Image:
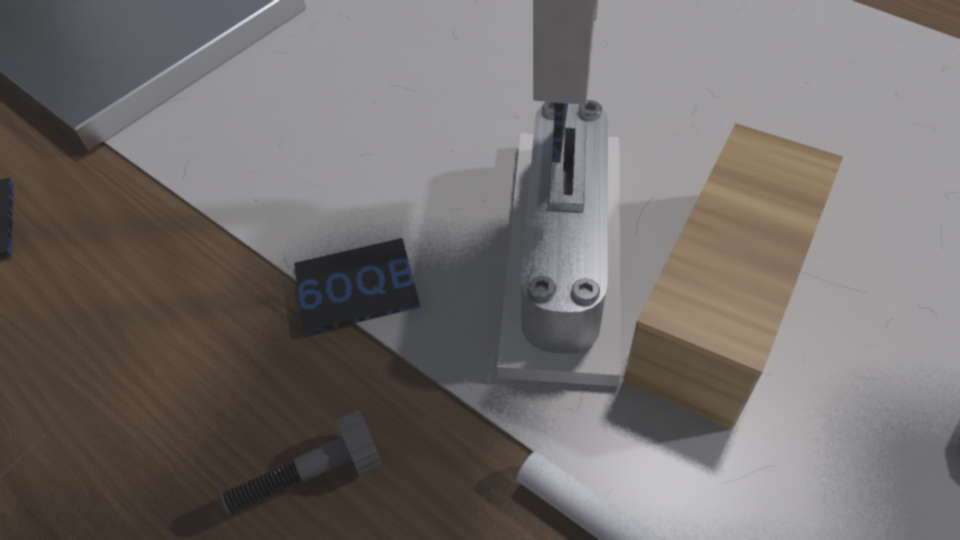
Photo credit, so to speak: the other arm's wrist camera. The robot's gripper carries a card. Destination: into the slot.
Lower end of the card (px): (560, 129)
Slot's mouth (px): (568, 160)
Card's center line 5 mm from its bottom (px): (561, 115)
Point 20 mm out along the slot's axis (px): (572, 102)
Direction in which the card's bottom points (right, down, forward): [0.05, 0.57, 0.82]
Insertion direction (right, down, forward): [0.04, 0.59, 0.81]
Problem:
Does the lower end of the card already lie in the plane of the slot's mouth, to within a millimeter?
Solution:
No
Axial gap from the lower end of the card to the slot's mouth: 6.8 mm
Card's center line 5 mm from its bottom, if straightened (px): (561, 115)
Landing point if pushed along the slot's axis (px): (559, 148)
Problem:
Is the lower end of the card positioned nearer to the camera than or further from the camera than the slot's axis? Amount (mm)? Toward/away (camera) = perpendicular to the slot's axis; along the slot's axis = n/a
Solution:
Further, 4.4 mm
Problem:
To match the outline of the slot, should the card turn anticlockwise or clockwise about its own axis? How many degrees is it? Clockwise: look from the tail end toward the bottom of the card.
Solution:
Anticlockwise, 3°
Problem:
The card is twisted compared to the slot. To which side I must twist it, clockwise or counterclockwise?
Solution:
Counterclockwise
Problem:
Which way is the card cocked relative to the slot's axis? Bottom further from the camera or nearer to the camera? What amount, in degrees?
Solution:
Further, 2°
